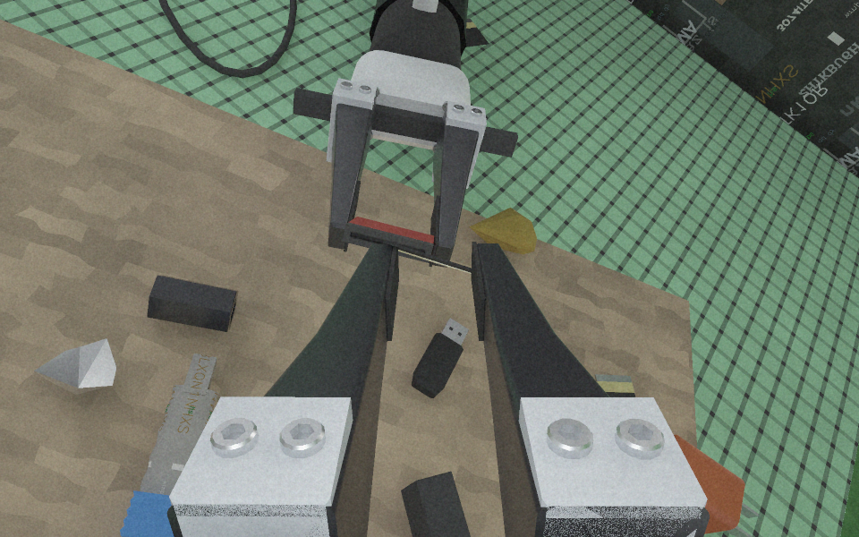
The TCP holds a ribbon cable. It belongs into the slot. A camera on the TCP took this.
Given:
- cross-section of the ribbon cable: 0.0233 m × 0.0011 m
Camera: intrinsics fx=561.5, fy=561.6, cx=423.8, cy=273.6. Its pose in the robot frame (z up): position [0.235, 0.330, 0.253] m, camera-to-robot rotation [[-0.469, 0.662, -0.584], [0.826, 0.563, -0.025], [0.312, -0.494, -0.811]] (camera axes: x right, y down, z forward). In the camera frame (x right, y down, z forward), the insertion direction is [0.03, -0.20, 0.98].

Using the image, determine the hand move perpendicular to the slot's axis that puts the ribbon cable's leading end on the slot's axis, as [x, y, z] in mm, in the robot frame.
[4.4, -14.0, -2.3]
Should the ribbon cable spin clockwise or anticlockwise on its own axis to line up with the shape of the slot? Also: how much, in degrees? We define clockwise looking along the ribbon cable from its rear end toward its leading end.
3 deg anticlockwise
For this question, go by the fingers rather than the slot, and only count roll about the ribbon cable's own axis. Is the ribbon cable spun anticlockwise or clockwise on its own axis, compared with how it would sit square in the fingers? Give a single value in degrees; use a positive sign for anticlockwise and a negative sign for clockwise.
-18
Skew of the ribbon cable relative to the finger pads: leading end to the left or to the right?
right
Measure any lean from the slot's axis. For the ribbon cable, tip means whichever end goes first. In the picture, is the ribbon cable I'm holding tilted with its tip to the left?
No
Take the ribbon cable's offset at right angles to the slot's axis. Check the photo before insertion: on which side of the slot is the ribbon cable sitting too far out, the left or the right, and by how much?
The right, 14.4 mm
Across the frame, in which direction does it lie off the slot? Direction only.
right
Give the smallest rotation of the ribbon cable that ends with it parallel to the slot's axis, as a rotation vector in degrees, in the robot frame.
[-7, 9, 5]
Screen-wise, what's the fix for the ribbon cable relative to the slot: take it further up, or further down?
Take it further up on the screen.
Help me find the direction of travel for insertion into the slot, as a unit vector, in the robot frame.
[-0.72, -0.11, -0.69]
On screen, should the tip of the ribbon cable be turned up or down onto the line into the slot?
up
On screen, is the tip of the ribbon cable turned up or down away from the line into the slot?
down
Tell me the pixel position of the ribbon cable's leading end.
(433, 260)
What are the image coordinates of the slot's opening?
(387, 243)
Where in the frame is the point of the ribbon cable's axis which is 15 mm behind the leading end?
(430, 258)
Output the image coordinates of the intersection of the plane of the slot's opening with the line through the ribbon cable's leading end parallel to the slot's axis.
(433, 256)
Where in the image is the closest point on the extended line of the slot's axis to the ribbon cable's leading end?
(384, 247)
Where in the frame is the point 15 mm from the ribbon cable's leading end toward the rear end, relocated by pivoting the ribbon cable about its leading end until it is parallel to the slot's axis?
(432, 270)
